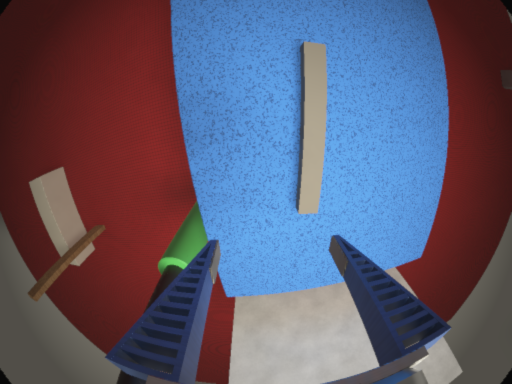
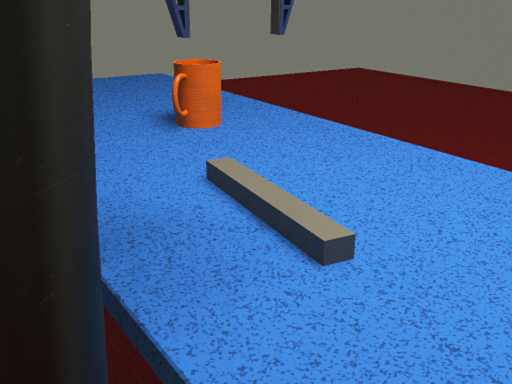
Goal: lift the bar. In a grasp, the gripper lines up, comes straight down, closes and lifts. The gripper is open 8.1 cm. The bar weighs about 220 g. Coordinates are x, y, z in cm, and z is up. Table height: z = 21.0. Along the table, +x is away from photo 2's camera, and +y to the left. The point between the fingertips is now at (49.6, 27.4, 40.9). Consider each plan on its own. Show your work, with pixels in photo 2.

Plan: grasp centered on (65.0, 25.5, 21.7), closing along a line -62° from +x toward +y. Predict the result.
Open fingertips: (224, 194) and (282, 184)
Their height above the table: 0.7 cm
Way in: clear.
The fingers overlap it by 1.8 cm from their tips.
Width at the pads: 3.5 cm
Once gripped, the pads press on it about 5° from head-on.
Weight: about 220 g
Center of mass: (267, 201), 5.6 cm horizontally from the middle of where it's gripped
The pads can hold that.
Answer: It's held firmly, and lifts cleanly.

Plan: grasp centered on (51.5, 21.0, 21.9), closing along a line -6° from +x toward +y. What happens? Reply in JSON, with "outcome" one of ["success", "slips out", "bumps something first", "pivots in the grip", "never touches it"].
Open fingertips: (297, 251) and (300, 218)
Their height above the table: 0.9 cm
Way in: a finger hits the bar at (294, 203).
Answer: {"outcome": "bumps something first"}
